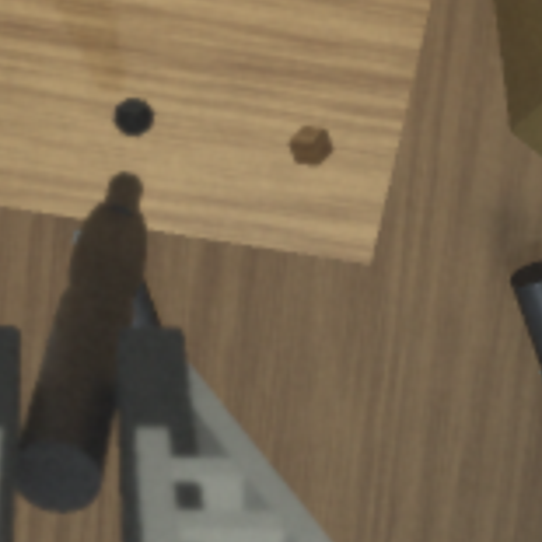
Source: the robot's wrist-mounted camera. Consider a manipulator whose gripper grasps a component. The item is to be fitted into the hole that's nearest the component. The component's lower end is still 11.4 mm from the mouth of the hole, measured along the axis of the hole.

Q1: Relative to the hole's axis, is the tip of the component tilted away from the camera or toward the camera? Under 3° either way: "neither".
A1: neither
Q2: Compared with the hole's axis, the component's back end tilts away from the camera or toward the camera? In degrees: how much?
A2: toward, 0.8°
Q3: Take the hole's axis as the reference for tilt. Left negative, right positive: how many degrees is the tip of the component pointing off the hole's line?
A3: 6.4°
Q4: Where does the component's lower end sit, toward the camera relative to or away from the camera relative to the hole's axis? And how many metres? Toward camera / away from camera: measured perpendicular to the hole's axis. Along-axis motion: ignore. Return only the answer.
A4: away, 0.0027 m
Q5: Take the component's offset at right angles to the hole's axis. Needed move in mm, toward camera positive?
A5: 2.7 mm
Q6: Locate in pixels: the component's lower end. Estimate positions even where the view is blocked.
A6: [126, 184]
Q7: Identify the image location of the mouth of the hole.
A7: [133, 117]
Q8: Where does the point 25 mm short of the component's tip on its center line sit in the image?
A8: [100, 292]
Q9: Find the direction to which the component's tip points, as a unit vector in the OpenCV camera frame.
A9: [0.08, -0.25, 0.96]
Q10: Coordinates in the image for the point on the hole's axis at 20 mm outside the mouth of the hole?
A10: [139, 190]
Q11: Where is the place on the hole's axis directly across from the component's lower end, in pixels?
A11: [137, 157]
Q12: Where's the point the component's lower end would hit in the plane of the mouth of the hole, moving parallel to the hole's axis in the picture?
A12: [124, 142]
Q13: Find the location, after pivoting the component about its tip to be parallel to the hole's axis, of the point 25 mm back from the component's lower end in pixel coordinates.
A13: [133, 294]
